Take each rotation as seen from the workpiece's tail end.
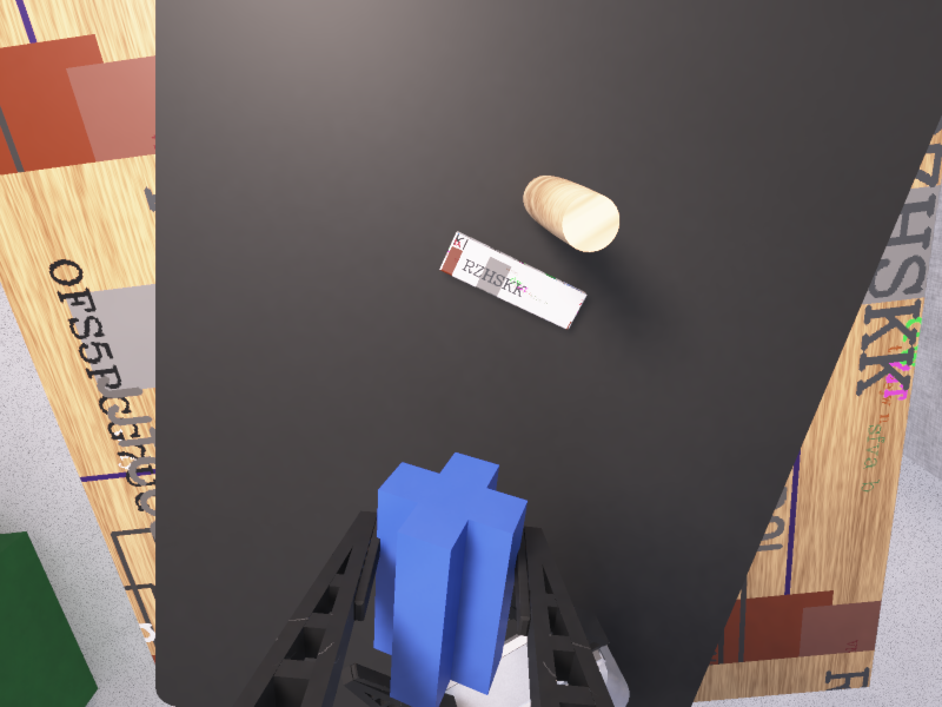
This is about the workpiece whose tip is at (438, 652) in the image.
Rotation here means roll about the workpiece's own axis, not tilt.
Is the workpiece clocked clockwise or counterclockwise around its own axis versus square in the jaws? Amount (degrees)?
18.5 deg clockwise
